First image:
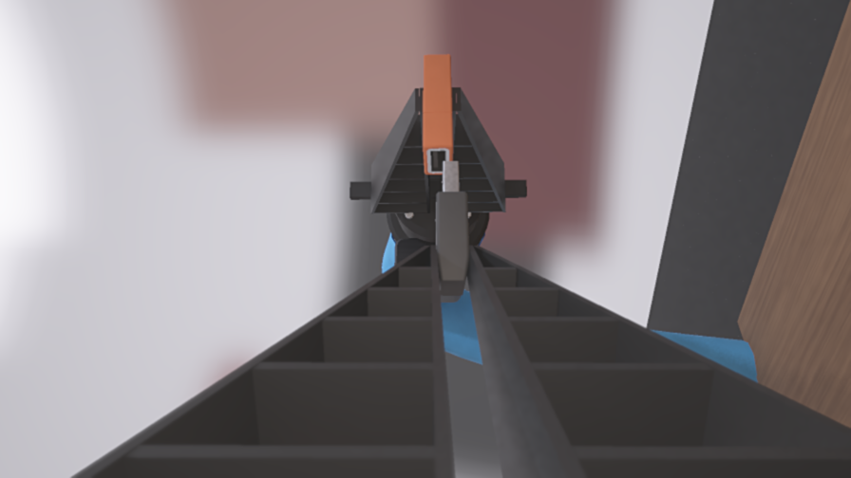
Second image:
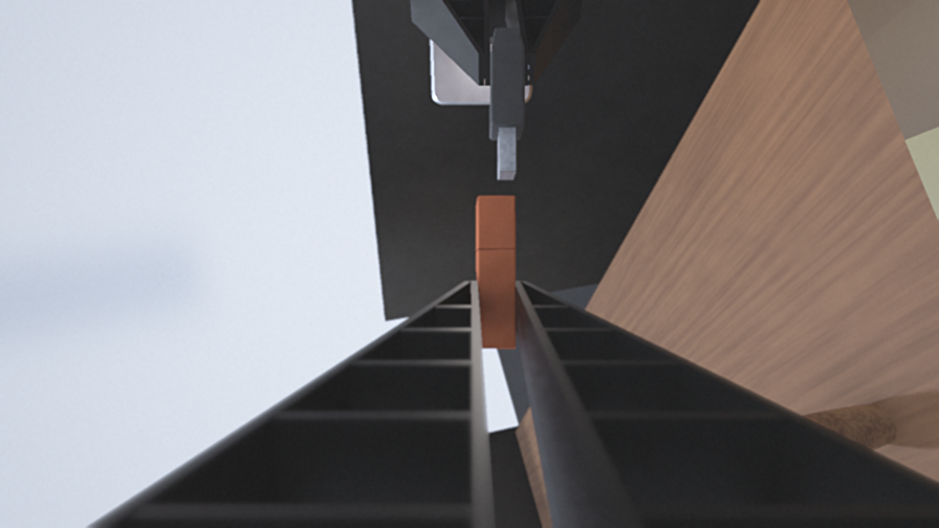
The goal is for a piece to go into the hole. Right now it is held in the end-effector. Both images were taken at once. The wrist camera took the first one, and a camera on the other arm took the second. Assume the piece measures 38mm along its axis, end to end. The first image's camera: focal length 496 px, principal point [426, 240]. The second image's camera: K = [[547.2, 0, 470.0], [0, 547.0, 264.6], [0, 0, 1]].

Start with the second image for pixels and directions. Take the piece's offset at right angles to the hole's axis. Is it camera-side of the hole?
No.

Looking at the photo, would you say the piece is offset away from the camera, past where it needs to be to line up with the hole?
Yes

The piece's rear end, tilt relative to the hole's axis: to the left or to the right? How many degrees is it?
0°

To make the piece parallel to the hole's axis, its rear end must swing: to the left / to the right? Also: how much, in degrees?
0°

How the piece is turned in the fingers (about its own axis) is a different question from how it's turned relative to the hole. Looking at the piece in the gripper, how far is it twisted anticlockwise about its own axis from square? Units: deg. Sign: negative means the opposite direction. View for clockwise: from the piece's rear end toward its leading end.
0
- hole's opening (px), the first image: [438, 161]
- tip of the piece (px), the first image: [450, 171]
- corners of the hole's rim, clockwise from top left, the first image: [430, 150], [445, 150], [445, 171], [431, 171]
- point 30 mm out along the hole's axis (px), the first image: [439, 245]
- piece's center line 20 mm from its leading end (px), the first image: [451, 229]
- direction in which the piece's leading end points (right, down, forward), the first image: [0.00, -0.91, 0.41]
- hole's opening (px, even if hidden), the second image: [494, 200]
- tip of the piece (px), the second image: [506, 176]
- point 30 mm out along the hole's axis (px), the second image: [494, 87]
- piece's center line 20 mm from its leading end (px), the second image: [506, 103]
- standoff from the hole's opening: 7.5 mm
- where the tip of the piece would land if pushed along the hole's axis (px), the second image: [506, 203]
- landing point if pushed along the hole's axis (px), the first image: [449, 150]

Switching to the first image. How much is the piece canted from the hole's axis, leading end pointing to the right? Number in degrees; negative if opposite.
0

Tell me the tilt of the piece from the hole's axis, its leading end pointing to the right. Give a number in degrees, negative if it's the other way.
0
